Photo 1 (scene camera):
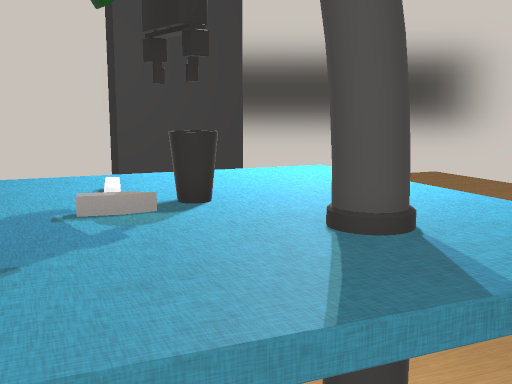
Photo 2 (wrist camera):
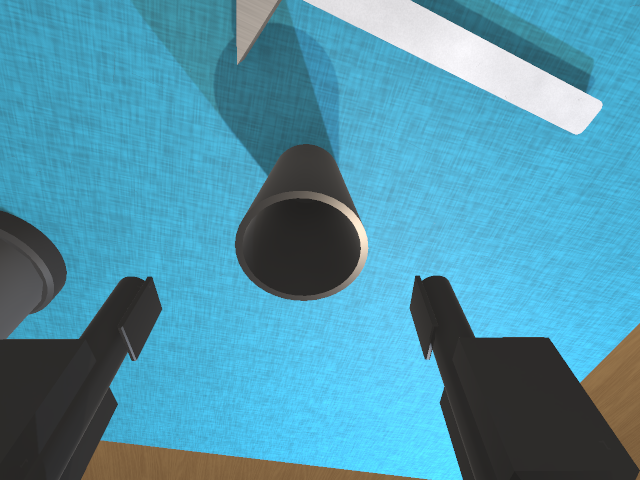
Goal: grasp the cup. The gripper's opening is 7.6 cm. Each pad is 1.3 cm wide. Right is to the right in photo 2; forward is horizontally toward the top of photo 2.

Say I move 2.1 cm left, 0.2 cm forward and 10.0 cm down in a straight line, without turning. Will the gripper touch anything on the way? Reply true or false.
true
